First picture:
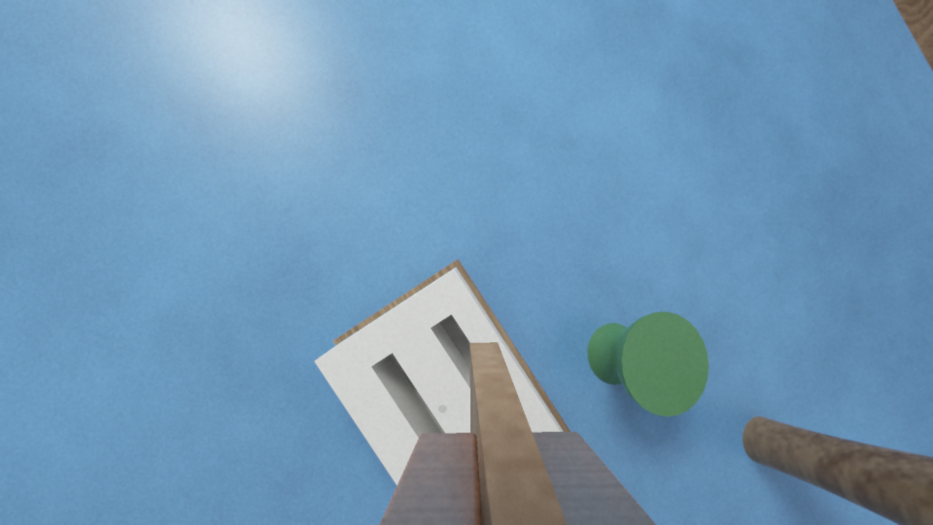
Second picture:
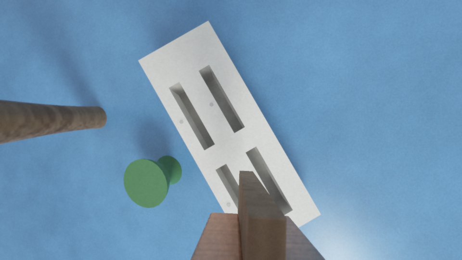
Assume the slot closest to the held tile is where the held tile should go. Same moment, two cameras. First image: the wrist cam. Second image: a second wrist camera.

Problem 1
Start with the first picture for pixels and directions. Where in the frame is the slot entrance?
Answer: (481, 382)
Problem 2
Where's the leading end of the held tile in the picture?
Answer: (484, 439)
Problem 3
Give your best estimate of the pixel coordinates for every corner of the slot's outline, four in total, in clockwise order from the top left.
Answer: (430, 327), (451, 314), (532, 437), (511, 450)
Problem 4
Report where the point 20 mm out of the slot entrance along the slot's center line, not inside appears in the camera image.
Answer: (486, 418)
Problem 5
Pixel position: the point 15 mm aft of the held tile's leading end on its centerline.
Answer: (492, 500)
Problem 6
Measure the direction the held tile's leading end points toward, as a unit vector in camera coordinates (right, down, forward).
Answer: [-0.03, -0.08, 1.00]
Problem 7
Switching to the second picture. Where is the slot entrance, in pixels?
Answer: (238, 198)
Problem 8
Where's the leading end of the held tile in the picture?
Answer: (244, 220)
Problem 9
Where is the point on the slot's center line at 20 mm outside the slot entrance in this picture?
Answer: (241, 217)
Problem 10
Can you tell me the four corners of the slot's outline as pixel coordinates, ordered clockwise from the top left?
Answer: (215, 169), (226, 163), (262, 227), (251, 234)
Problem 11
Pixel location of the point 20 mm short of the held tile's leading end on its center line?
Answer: (248, 253)
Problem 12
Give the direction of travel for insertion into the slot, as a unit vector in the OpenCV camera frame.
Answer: [0.00, 0.02, 1.00]
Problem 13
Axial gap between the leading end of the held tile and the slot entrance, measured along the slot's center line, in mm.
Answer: 25.4 mm
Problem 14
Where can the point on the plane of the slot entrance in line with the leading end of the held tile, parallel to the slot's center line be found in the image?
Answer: (240, 196)
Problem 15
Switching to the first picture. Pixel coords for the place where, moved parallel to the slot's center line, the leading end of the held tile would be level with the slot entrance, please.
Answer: (478, 387)
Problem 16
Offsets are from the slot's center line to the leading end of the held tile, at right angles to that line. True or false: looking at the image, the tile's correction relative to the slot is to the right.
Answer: True
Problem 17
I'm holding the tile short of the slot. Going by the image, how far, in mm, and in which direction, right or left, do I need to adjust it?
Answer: 0.9 mm, right
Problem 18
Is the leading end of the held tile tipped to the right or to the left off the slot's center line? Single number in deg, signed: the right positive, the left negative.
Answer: -1
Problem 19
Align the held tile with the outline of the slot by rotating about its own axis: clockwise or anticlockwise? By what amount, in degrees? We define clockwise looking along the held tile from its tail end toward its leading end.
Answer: anticlockwise, 33 deg
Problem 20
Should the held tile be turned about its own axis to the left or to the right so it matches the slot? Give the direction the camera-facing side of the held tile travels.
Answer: left
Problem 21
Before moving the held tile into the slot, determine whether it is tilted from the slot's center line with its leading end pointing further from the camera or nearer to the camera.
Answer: nearer
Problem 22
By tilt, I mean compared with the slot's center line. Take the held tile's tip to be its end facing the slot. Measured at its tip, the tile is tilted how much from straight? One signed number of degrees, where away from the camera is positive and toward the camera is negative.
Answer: -4°
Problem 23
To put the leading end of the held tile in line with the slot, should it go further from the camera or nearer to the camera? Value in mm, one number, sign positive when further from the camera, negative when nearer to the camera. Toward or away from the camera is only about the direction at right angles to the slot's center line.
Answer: -1.1
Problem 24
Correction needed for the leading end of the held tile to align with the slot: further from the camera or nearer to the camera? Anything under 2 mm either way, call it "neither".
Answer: neither
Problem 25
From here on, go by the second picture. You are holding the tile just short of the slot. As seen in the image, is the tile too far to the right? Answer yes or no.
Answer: Yes
